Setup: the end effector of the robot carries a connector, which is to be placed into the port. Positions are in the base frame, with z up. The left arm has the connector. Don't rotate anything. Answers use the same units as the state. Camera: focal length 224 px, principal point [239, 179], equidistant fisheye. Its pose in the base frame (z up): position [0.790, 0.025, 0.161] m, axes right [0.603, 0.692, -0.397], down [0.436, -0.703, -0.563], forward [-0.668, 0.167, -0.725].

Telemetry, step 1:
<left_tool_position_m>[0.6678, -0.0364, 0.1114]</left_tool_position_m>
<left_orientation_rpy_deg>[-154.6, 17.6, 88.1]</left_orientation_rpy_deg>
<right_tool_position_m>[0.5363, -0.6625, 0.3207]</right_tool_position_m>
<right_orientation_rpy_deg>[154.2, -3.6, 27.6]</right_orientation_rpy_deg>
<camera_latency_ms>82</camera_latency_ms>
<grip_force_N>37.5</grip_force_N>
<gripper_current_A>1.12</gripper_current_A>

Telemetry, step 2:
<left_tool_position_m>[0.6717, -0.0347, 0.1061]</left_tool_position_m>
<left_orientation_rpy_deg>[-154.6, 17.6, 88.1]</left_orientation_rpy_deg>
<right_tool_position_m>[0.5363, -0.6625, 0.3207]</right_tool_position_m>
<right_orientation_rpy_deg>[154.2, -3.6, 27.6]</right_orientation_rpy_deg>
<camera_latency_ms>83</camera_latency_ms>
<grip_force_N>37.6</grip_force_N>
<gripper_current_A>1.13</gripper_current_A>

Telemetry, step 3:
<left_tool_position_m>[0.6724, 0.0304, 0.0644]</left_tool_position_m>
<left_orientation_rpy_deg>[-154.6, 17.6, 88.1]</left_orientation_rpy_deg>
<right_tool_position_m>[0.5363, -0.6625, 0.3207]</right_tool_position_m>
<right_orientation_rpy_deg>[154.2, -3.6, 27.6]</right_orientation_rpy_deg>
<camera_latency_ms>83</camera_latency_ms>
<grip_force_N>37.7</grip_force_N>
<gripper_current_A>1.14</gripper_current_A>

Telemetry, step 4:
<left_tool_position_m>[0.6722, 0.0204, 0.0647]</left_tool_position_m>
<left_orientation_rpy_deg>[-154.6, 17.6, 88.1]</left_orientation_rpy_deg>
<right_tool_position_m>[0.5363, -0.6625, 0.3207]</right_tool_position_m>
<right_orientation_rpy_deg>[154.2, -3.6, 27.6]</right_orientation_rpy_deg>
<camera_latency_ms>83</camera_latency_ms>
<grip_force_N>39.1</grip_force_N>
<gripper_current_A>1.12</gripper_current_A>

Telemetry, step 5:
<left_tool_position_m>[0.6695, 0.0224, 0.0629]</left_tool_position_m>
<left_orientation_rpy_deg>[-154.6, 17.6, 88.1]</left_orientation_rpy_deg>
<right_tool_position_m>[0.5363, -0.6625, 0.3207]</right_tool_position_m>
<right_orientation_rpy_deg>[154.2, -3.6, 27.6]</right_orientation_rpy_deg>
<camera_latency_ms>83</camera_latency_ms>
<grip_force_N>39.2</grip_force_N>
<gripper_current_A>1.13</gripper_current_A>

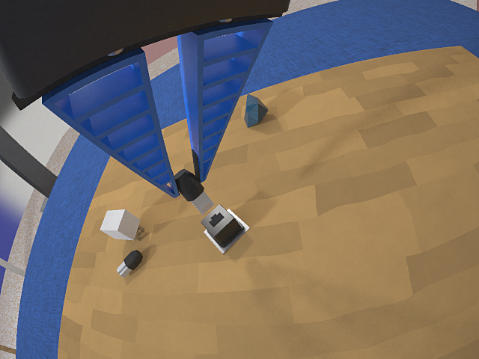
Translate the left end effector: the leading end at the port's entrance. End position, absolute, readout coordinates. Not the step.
[0.6658, 0.0207, 0.0413]

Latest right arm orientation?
[154.2, -3.6, 27.6]

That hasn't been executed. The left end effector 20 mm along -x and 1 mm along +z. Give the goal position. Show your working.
Now at [0.6695, 0.0224, 0.0629]
Move by [-0.0200, 0.0000, 0.0010]
x: 0.6695 - 0.0200 = 0.6495
y: 0.0224 + 0.0000 = 0.0224
z: 0.0629 + 0.0010 = 0.0639
Answer: [0.6495, 0.0224, 0.0639]
